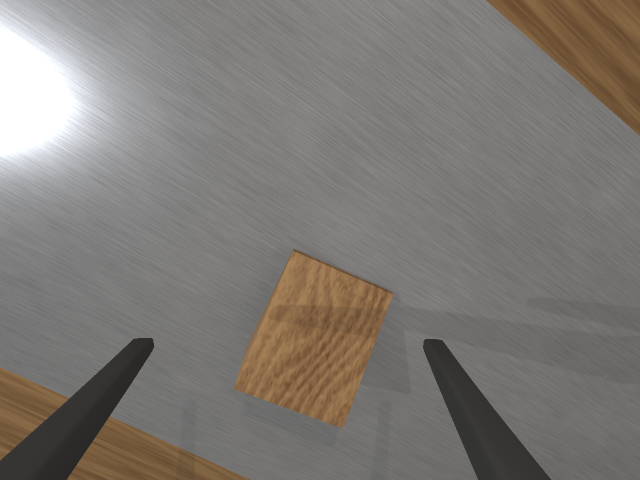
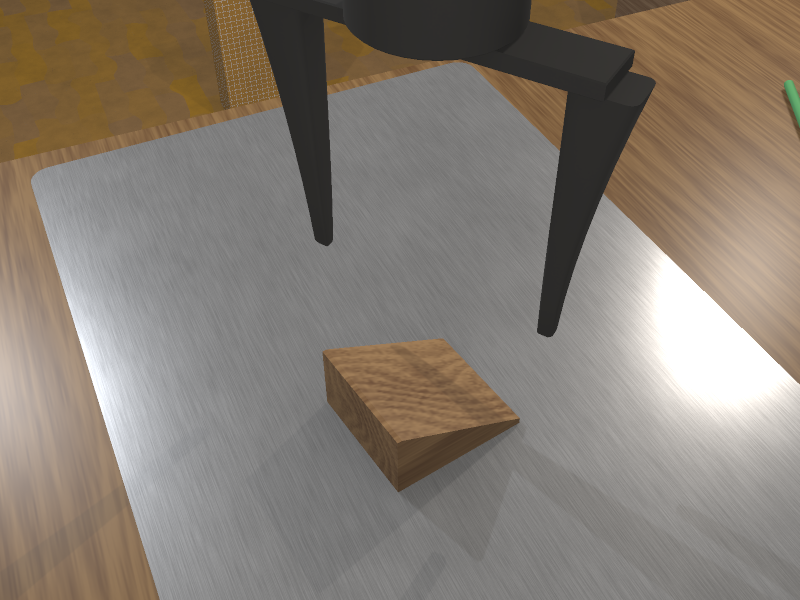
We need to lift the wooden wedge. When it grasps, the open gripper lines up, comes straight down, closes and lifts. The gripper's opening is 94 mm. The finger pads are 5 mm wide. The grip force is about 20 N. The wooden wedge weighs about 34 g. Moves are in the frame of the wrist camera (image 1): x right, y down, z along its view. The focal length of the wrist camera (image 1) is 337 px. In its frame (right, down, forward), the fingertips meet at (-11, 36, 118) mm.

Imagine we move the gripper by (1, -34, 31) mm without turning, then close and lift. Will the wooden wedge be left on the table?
Yes

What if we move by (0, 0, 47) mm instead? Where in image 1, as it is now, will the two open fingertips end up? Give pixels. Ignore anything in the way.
(201, 313) and (393, 314)

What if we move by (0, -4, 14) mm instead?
(171, 321) and (412, 322)

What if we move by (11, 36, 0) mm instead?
(186, 446) and (456, 447)

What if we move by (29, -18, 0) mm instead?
(238, 290) and (507, 291)
